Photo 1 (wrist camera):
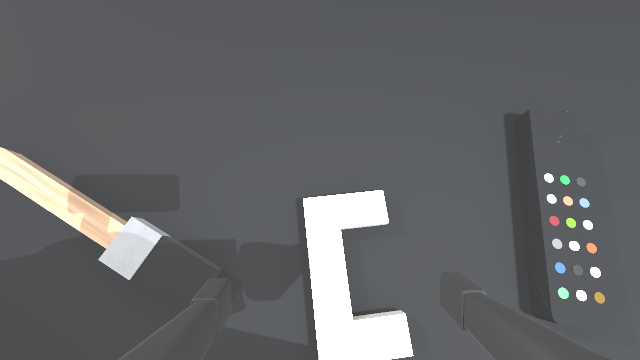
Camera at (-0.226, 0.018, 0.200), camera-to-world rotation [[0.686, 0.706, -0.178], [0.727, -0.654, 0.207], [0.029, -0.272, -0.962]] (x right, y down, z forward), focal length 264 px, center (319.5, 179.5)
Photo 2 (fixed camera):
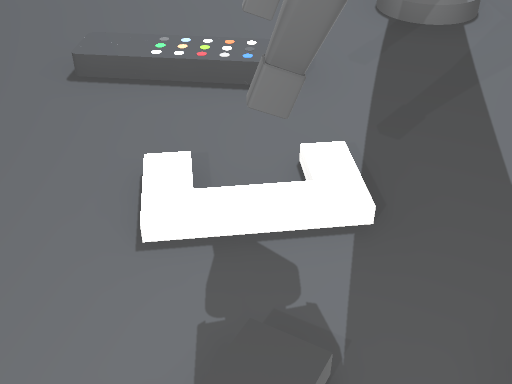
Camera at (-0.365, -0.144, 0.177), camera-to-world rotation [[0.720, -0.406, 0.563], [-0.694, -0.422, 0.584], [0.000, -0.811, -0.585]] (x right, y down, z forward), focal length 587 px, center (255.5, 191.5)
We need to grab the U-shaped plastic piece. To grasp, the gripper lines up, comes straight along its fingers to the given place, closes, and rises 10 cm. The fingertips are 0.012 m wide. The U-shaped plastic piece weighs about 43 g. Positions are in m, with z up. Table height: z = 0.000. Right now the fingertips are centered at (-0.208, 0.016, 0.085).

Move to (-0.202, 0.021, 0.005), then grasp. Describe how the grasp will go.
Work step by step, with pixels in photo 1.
Open fingertips: (276, 279) and (398, 276)
Their height above the table: 0.005 m
Way in: clear.
The fingers overlap it by 0.008 m from their tips.
Width at the pads: 0.025 m
Once gripped, the pads press on it head-on.
Weight: about 43 g
Center of mass: (344, 272)
The pads can hold that.
Answer: It's held firmly, and lifts cleanly.
